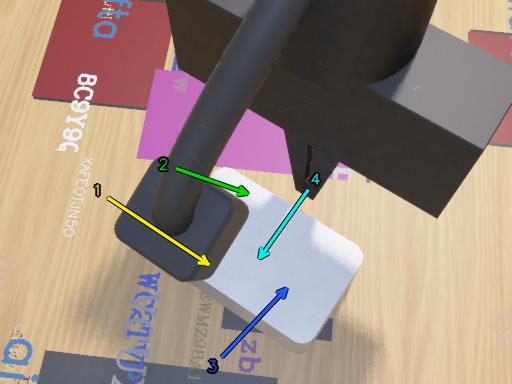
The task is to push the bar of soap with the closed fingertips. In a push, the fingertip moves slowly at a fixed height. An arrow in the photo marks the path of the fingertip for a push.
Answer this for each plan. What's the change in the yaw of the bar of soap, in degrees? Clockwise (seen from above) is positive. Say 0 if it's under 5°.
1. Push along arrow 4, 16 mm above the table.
0
